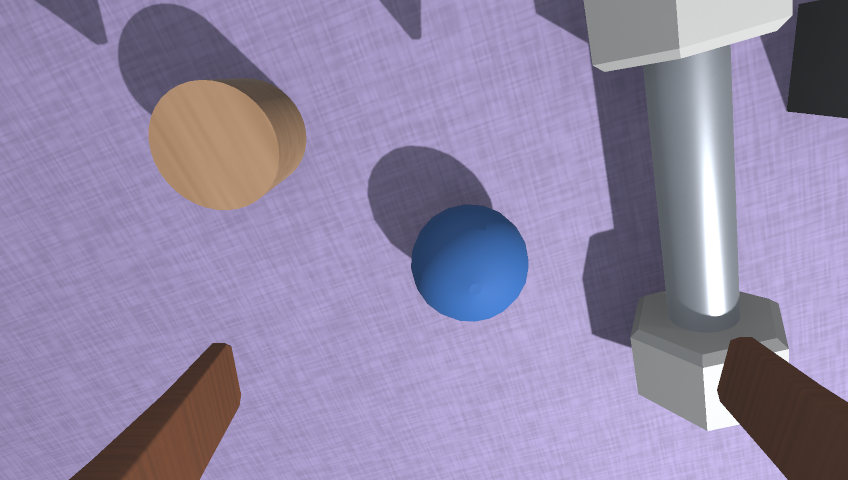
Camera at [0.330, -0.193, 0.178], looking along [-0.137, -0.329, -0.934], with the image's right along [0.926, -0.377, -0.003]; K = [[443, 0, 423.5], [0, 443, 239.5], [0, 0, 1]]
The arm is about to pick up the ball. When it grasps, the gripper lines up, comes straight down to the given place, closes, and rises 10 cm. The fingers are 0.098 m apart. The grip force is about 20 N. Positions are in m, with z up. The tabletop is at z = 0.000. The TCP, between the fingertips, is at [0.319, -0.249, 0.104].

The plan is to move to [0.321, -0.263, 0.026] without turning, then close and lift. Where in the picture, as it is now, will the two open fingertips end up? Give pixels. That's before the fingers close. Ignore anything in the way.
[343, 267] and [605, 264]

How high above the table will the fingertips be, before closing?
0.026 m

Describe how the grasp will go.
It's held firmly, and lifts cleanly.

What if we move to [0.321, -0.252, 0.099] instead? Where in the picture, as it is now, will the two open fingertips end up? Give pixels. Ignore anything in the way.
[263, 362] and [723, 357]

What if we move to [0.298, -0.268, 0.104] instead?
[199, 464] and [641, 460]

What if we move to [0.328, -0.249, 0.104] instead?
[276, 357] and [770, 351]

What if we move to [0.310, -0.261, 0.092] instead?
[249, 389] and [662, 384]

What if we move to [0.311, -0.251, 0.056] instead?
[281, 286] and [602, 282]

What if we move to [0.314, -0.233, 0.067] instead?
[244, 246] and [610, 241]
